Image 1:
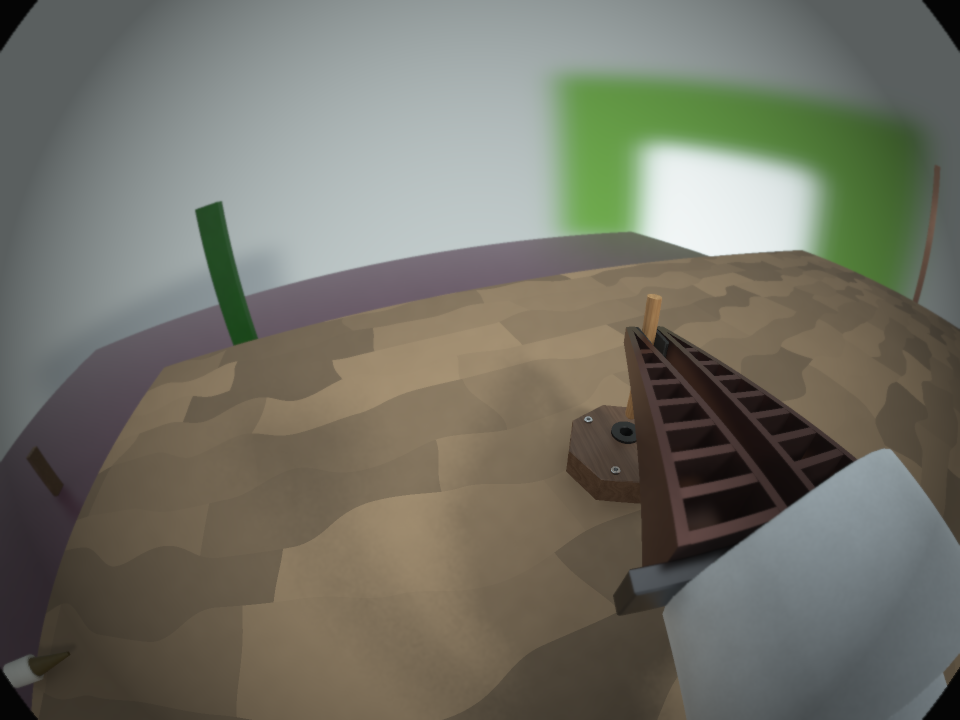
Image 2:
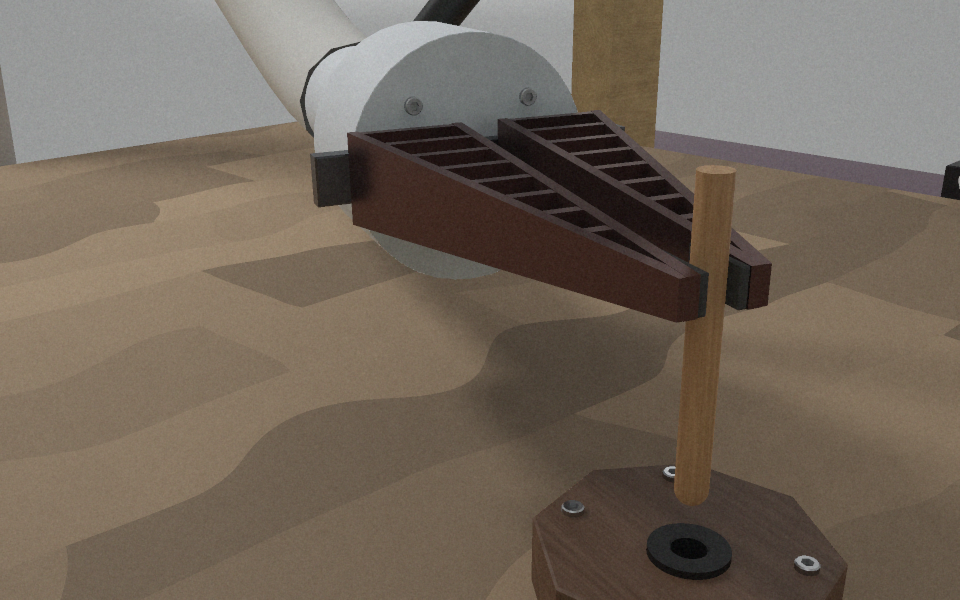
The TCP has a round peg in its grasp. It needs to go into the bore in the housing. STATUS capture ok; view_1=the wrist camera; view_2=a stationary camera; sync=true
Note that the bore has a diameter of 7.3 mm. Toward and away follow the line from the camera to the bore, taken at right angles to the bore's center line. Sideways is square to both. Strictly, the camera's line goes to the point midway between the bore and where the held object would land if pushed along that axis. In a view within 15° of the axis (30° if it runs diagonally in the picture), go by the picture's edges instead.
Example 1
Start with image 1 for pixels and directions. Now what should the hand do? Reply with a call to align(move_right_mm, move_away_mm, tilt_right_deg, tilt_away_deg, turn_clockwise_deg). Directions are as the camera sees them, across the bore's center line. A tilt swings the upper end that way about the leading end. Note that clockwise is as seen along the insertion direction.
align(-0.4, 0.5, -1, 0, 0)

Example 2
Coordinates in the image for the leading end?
[630, 417]

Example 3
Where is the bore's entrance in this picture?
[626, 431]

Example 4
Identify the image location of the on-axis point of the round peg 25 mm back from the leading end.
[639, 378]

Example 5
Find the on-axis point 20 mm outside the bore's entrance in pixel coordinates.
[633, 401]

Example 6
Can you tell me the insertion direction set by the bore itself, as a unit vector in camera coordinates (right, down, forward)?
[0.06, 0.86, 0.51]

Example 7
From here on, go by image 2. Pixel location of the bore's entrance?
[689, 546]

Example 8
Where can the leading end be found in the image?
[690, 502]

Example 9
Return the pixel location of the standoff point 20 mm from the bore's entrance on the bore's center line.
[697, 459]

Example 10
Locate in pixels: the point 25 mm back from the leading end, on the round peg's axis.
[699, 388]

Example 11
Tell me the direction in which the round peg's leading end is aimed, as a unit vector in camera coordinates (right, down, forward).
[0.02, 0.93, 0.36]

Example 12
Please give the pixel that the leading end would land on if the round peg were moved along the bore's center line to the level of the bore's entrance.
[686, 545]

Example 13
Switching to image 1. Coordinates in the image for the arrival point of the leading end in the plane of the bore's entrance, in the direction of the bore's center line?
[626, 431]

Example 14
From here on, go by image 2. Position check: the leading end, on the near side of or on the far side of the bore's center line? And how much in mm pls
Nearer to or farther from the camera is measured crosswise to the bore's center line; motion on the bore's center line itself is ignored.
0.4 mm to the far side

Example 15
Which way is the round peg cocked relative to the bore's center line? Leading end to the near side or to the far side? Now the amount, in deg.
0°
